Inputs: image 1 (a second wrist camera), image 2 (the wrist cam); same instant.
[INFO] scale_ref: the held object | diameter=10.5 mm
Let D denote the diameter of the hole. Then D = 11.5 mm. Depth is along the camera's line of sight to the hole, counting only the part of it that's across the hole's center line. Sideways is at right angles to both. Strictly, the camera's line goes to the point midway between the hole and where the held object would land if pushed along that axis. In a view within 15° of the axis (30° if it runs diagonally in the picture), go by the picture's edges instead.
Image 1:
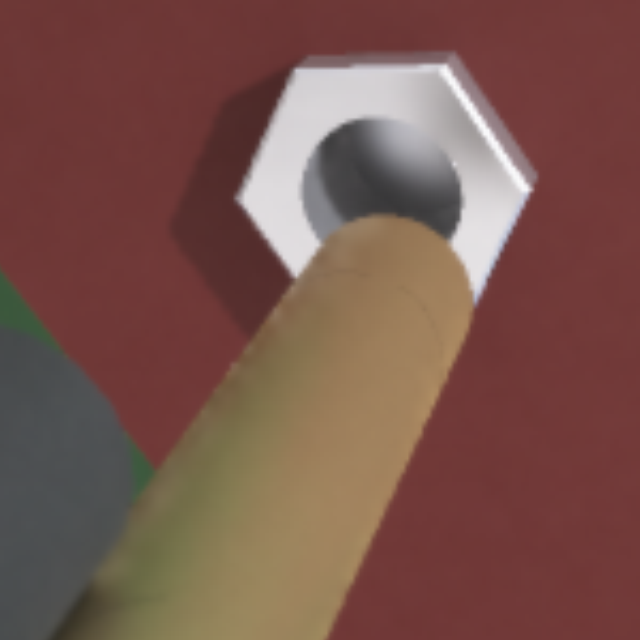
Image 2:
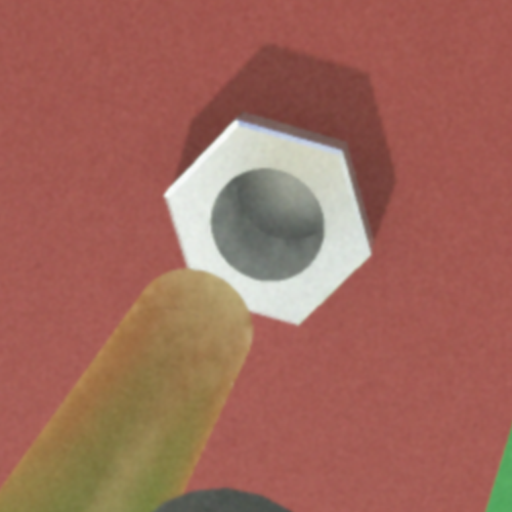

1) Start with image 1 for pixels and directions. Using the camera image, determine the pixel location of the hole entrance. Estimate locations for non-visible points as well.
(381, 197)

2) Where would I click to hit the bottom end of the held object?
(389, 297)

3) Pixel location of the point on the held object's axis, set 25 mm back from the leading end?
(311, 430)

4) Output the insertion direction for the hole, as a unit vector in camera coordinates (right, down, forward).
[0.01, -0.40, 0.91]

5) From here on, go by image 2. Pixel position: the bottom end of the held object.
(193, 327)

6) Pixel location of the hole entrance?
(267, 225)

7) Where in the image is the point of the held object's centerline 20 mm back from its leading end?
(150, 399)

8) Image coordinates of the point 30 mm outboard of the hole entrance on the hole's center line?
(223, 306)

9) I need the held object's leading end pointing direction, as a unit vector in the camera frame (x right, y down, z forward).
[0.01, -0.40, 0.91]

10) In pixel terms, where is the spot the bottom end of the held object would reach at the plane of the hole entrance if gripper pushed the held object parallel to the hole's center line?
(234, 256)

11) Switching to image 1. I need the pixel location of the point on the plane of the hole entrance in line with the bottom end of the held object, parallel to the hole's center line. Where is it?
(447, 197)

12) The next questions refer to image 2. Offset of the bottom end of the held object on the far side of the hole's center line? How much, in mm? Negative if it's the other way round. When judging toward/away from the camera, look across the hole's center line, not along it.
5

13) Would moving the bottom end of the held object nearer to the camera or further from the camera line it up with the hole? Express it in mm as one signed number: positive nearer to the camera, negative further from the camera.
5

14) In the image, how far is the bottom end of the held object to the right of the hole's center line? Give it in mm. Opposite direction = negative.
-1

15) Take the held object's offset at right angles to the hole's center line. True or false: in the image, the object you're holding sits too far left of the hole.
True
